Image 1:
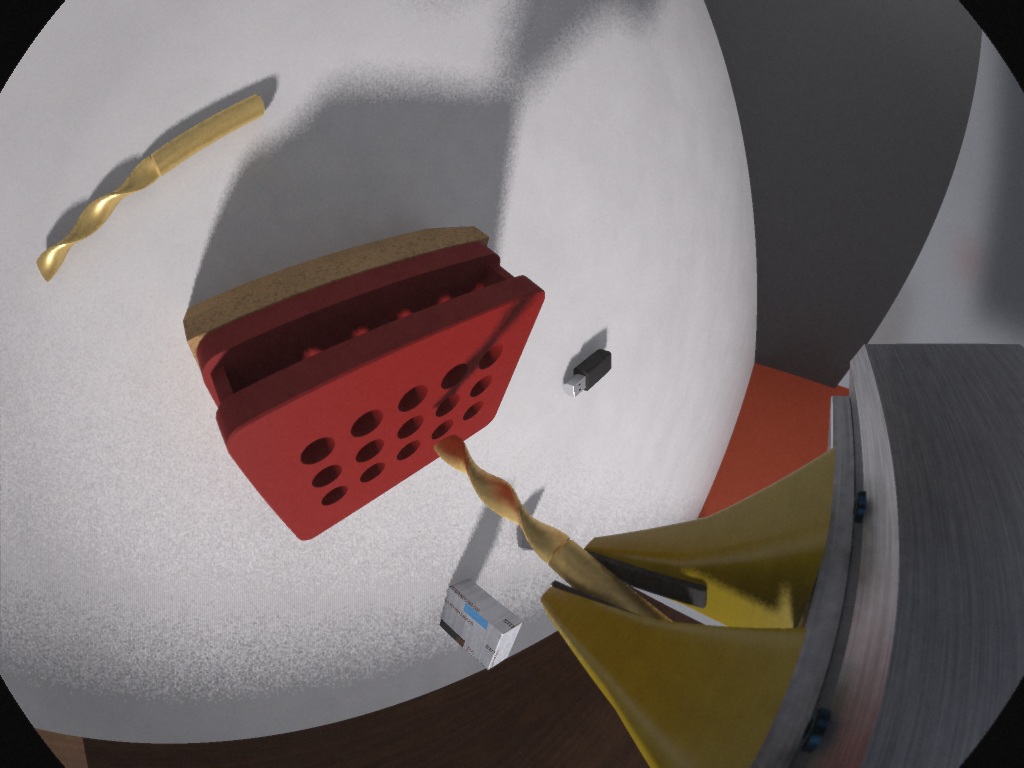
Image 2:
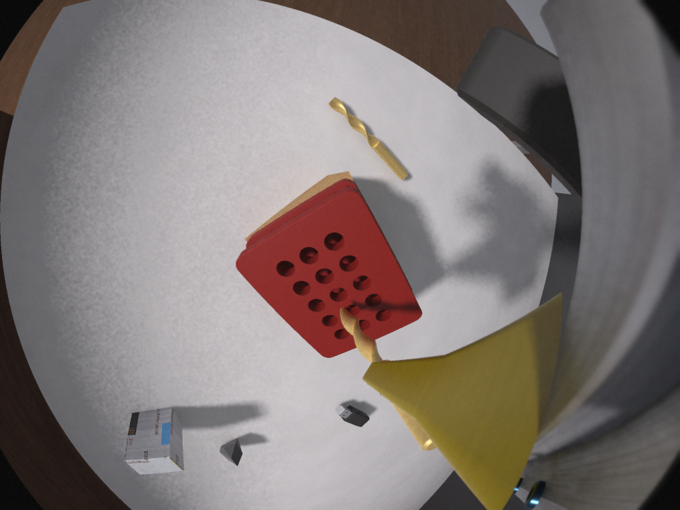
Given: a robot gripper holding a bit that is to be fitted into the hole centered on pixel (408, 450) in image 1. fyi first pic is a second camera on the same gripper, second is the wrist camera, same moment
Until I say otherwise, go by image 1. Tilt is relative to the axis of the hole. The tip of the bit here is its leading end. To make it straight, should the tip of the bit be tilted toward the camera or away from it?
The tip should be tilted 19.2° toward the camera.
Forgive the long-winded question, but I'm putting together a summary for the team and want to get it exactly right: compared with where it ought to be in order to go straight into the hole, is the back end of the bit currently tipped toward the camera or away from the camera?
Toward
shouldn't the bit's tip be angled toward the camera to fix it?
yes
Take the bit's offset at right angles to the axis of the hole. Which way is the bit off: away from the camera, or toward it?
toward
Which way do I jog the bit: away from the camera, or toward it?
away
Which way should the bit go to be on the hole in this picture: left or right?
left
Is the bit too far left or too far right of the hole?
right
